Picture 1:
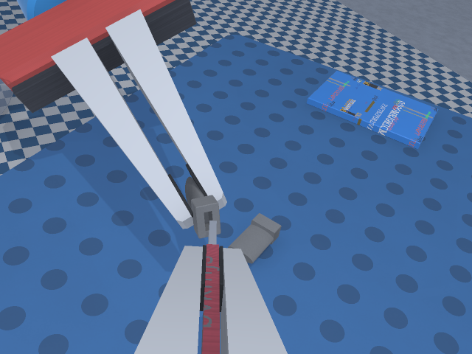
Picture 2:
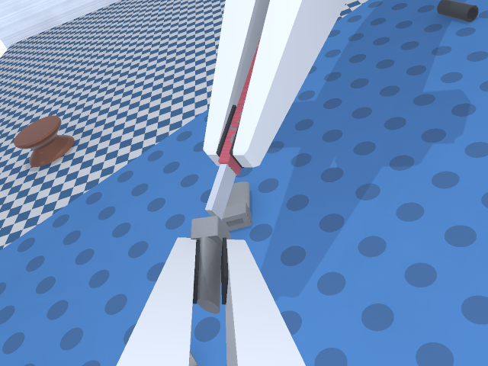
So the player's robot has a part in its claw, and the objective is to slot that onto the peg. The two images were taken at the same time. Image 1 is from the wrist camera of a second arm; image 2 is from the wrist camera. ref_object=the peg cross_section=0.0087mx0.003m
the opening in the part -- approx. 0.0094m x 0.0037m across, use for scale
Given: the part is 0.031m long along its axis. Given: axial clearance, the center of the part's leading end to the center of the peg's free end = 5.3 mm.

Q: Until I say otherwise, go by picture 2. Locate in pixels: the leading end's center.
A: (211, 226)
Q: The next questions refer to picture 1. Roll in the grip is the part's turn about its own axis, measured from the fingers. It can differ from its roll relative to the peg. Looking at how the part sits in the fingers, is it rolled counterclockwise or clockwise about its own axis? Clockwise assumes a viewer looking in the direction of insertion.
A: counterclockwise
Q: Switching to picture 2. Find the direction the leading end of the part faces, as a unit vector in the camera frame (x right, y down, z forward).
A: [-0.01, -0.84, 0.54]
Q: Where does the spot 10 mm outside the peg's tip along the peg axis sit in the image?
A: (205, 238)
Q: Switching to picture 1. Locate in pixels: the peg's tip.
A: (212, 229)
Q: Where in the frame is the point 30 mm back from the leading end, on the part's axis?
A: (191, 193)
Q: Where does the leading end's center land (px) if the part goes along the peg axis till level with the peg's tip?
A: (208, 226)
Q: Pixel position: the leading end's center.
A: (208, 221)
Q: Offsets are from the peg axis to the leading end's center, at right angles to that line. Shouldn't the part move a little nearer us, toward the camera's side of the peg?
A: No
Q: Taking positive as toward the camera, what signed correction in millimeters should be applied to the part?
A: -1 mm
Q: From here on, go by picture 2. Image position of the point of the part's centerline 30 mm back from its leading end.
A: (208, 303)
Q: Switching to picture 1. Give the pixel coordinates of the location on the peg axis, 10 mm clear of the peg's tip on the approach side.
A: (212, 218)
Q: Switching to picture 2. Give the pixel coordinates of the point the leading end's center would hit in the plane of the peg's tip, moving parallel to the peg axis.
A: (215, 213)
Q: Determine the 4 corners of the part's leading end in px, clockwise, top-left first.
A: (191, 218), (218, 214), (231, 233), (205, 237)
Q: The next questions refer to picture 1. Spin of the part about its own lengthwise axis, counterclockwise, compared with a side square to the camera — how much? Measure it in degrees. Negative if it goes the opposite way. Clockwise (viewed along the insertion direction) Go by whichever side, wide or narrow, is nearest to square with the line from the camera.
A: 22.5
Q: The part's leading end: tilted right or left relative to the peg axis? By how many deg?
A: right, 17.6°
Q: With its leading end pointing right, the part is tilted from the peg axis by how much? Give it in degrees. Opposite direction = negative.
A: 17.6
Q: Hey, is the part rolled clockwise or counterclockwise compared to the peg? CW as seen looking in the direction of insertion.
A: clockwise
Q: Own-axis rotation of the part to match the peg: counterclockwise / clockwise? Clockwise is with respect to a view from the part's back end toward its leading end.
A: counterclockwise
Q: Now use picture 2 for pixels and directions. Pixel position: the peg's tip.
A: (213, 215)
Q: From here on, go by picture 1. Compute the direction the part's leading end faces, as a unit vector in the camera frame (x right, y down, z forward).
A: [0.34, 0.38, -0.86]
